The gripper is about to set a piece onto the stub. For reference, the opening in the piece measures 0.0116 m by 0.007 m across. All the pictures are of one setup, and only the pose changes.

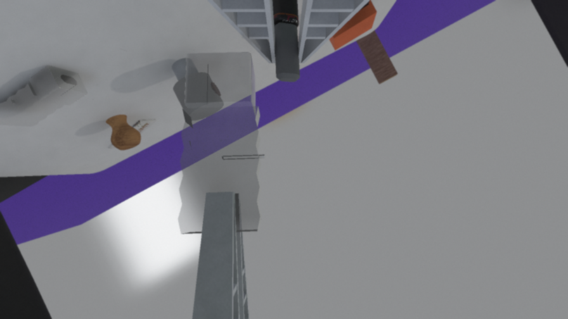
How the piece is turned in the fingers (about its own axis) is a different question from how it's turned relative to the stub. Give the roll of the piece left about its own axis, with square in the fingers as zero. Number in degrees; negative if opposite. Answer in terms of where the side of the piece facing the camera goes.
+1
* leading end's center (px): (223, 66)

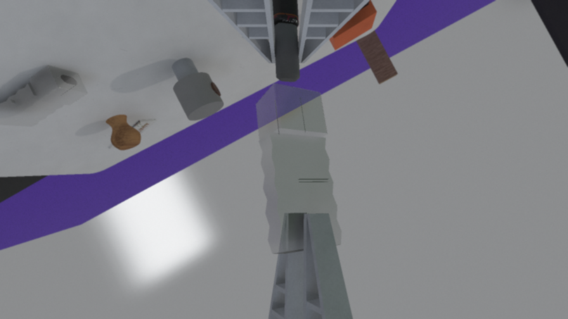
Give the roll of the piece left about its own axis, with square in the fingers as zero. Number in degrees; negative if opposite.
0
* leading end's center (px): (287, 98)

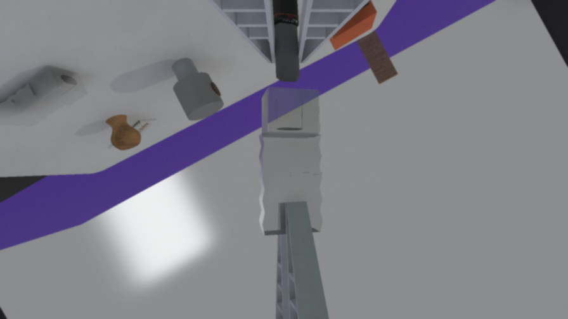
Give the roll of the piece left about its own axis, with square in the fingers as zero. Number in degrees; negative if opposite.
0
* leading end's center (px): (289, 94)

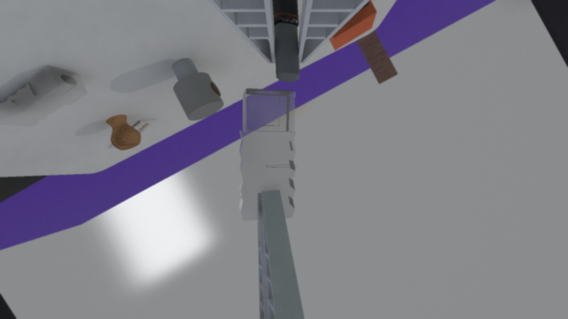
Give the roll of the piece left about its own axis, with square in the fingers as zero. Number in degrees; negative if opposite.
0
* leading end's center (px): (267, 92)

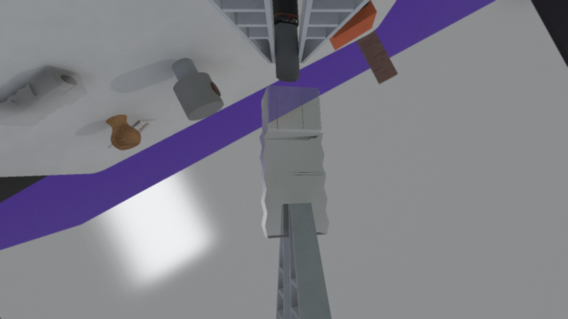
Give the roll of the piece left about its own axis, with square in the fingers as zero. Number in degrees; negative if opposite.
0
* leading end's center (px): (288, 95)

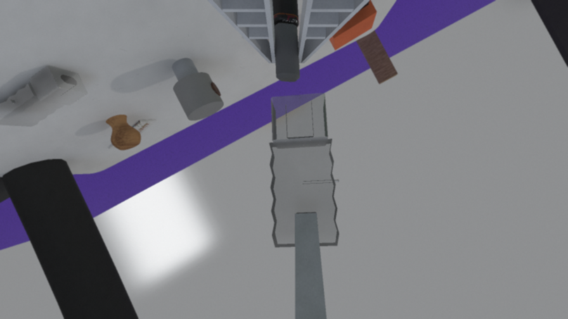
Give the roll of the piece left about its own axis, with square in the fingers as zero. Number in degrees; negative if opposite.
0
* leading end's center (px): (298, 102)

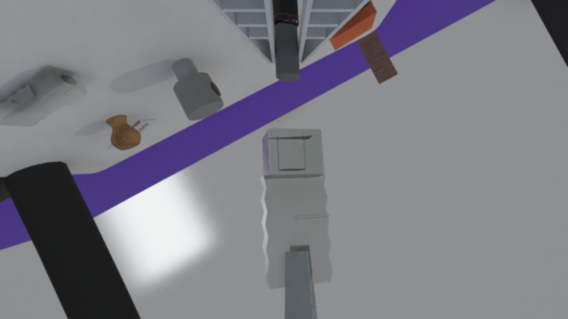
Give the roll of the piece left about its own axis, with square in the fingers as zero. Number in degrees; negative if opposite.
-21
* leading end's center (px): (290, 134)

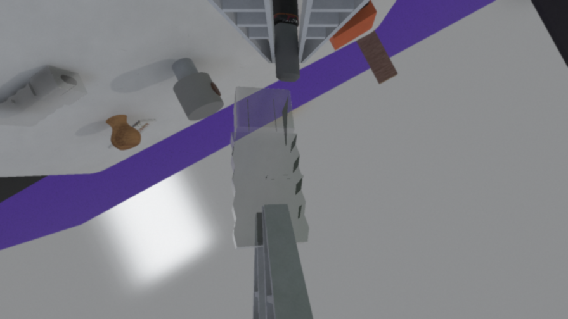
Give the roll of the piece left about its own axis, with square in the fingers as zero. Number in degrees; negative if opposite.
+3
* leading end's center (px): (260, 100)
